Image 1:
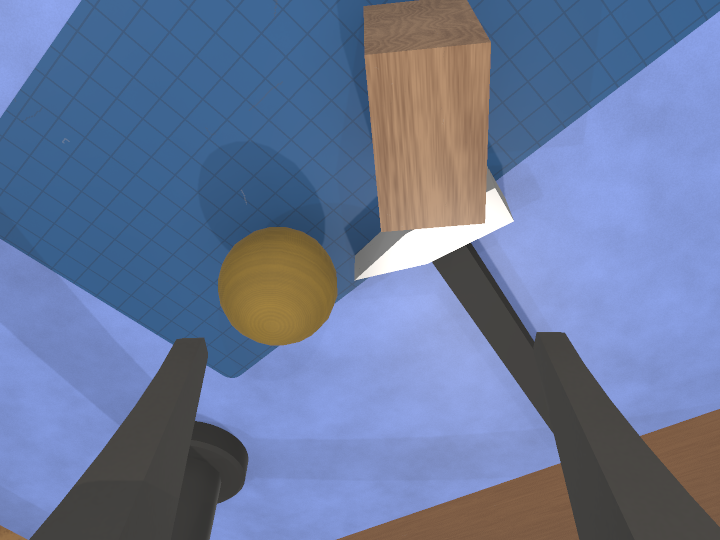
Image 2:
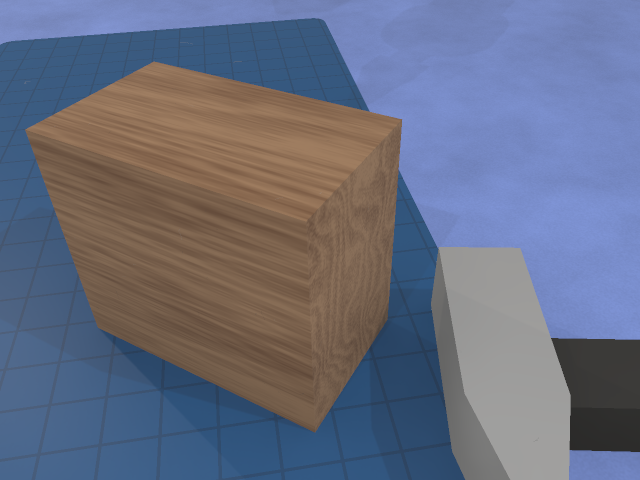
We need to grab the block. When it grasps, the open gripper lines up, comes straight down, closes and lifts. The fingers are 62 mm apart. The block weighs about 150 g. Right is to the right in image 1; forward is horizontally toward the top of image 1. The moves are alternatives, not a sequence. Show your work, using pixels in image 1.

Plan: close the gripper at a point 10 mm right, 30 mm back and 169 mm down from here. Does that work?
Open fingertips: [316, 123] and [456, 119]
Their height above the table: 43 mm
Way in: a finger hits the block at [474, 141].
Answer: No.

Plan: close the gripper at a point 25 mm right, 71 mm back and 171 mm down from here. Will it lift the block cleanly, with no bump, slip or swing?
Open fingertips: [352, 200] and [479, 198]
Their height above the table: 41 mm
Way in: clear.
The fingers overlap it by 29 mm from their tips.
Width at the pads: 46 mm
Once gripped, the pads press on it head-on.
Weight: about 150 g
Center of mass: [423, 112], 42 mm horizontally from the middle of where it's gripped
The pads can hold that.
Answer: Yes.
